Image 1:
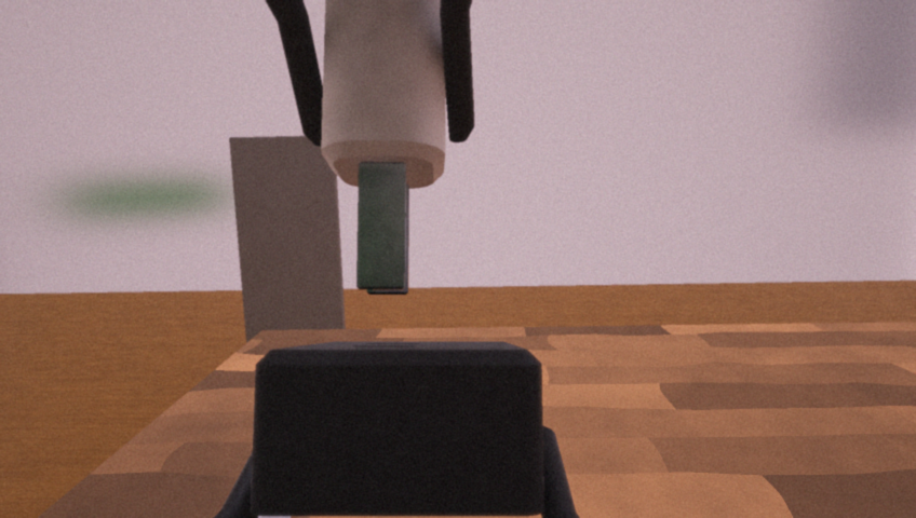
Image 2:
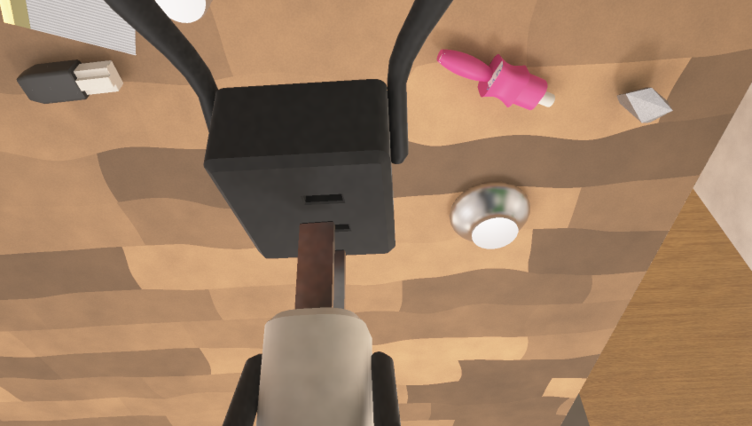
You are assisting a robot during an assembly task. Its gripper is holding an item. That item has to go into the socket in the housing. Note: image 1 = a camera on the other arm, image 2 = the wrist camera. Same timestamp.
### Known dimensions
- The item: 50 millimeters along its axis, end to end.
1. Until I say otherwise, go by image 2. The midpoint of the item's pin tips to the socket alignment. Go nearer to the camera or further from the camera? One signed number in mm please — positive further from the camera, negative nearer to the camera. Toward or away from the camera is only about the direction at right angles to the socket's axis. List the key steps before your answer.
Image 2: leading end at [324, 237], socket at [327, 214]
Image 1: leading end at [384, 292], socket at [388, 345]
Let g be the gap along the axis, d the offset away from image 2's camera, and s the offset to the right in image 2
s ≈ -0.6 mm
In image 2 it looks 4.5 mm out along the axis: 0.88 g + 0.48 d = 4.5
In image 1 it looks 7.4 mm out along the axis: 1.0 g + 0.03 d + 0.01 s = 7.4
Solving: g = 7.5 mm, d = -4.4 mm
Answer: 4.4

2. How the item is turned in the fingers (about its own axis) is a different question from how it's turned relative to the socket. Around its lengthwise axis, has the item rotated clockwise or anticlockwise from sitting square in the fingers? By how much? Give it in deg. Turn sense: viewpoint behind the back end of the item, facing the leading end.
Anticlockwise, 7°

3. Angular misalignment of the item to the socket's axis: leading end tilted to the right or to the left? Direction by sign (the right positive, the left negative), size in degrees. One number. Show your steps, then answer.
Leading end at [324, 237]
30 mm back along its center line: [319, 400]
If it were straight, that would be at [319, 400]
The difference has a component of 0.0 px to the right
At about 6.06 px/mm, that's 0.0 / 6.06 = 0.0 mm
Its back end leans asin(0.0 / 30) = 0° that way
Answer: 0

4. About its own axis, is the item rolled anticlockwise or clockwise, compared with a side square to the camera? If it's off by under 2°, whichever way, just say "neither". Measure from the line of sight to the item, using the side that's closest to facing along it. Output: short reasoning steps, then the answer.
Across its leading end, its midline runs from [308, 238] to [340, 236]
Square to the camera, that would run from [307, 237] to [340, 238]
So it's rolled about 12° anticlockwise
Answer: Anticlockwise
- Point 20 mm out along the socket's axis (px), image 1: [390, 212]
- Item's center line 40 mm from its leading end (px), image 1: [388, 25]
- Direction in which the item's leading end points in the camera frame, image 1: [0.00, 0.99, -0.11]
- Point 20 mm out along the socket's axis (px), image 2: [325, 306]
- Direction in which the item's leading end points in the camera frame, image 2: [-0.02, -0.88, 0.48]
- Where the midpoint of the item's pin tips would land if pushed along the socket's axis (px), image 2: [325, 204]
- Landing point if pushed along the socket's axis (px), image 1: [383, 346]
